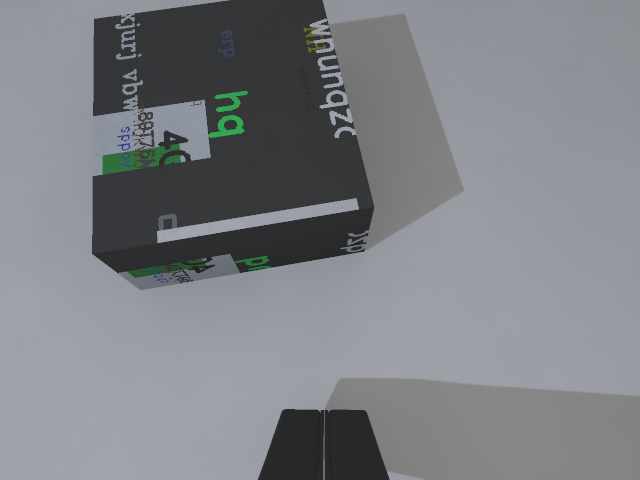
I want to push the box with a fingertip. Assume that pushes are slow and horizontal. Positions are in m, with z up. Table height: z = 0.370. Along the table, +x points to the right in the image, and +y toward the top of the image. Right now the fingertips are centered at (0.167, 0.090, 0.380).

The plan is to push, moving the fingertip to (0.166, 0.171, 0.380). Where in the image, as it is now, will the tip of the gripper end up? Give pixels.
(319, 161)

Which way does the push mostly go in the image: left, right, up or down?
up

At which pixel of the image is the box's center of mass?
(231, 137)

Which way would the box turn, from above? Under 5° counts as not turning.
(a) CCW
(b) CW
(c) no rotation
a
